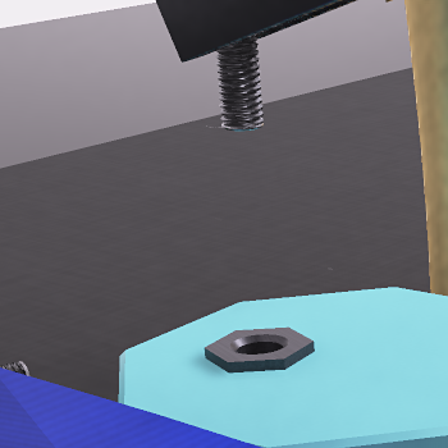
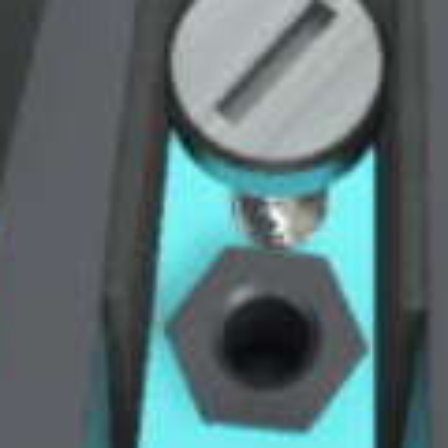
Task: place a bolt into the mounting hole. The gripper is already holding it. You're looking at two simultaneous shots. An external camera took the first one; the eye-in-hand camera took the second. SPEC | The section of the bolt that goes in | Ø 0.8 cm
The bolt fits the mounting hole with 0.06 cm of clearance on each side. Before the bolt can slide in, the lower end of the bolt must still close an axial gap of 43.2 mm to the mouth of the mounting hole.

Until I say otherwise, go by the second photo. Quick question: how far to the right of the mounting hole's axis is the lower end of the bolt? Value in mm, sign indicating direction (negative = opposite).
+0.6
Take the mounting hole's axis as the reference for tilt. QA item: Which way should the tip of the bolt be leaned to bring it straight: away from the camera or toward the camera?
The tip should be leaned 2° toward the camera.
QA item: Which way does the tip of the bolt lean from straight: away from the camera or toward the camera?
The tip leans 2° away from the camera.
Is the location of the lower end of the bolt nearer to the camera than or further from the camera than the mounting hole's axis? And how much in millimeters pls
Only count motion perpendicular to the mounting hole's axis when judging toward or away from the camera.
0.9 mm nearer
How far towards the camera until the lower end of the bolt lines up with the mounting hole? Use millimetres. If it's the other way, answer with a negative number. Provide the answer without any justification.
-0.9
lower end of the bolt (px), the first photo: (242, 126)
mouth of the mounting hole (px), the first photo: (259, 344)
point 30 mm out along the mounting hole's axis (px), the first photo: (244, 195)
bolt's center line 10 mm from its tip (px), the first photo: (238, 72)
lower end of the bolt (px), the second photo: (279, 205)
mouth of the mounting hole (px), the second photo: (266, 335)
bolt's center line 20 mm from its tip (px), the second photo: (277, 123)
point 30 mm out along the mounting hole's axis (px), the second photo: (270, 245)
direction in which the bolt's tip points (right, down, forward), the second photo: [-0.04, 0.36, 0.93]
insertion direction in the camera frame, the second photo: [-0.07, 0.40, 0.92]
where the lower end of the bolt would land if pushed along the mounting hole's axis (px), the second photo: (271, 344)
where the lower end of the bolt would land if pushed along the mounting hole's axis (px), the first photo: (264, 343)
